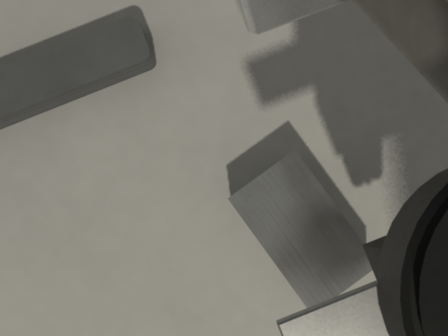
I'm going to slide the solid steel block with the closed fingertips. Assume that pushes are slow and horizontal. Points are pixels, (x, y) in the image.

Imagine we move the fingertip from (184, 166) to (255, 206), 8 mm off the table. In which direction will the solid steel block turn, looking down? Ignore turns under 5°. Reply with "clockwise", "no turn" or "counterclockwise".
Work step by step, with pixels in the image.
In the image, it goes mostly right.
The center of mass is at (300, 231).
The push's line passes through the center of mass.
Pushing right, through the center of mass, slides it with almost no turn.
Answer: no turn
